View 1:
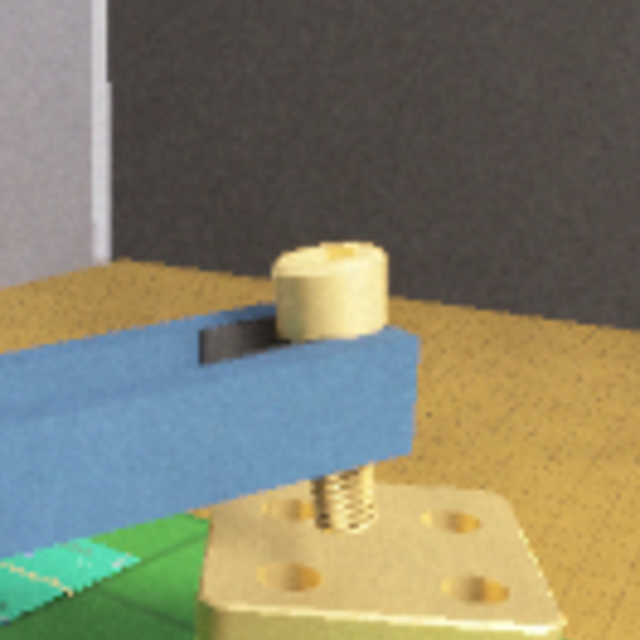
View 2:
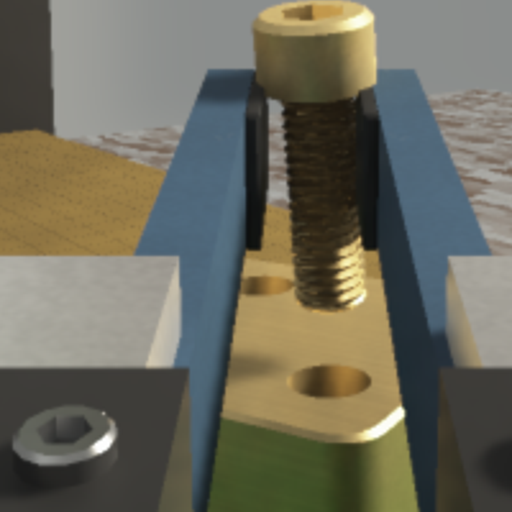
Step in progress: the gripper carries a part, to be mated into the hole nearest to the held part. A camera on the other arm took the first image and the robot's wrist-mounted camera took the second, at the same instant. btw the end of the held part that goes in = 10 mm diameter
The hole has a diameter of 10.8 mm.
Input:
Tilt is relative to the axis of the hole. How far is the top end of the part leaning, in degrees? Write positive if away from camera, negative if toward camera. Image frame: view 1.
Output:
-3°

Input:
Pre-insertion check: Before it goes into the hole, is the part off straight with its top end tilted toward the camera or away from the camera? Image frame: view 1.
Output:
Its top end is tilted 3° toward the camera.

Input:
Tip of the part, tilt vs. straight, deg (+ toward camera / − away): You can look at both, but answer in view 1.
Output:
-3°

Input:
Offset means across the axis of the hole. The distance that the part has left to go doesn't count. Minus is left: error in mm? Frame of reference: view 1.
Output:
8 mm

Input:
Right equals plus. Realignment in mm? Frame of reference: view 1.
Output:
-8 mm

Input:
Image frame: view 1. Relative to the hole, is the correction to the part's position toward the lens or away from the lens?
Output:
Toward the lens

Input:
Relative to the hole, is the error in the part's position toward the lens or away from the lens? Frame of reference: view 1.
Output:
Away from the lens

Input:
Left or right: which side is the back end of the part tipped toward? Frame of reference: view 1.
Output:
Left
